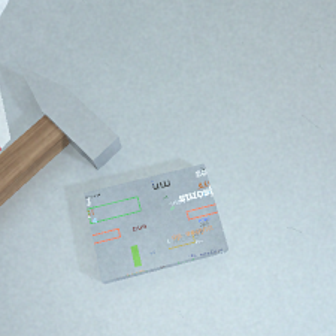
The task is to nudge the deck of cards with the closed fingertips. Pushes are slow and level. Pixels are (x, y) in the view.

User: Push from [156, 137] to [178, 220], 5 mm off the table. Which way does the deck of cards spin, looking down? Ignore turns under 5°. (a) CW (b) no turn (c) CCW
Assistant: a
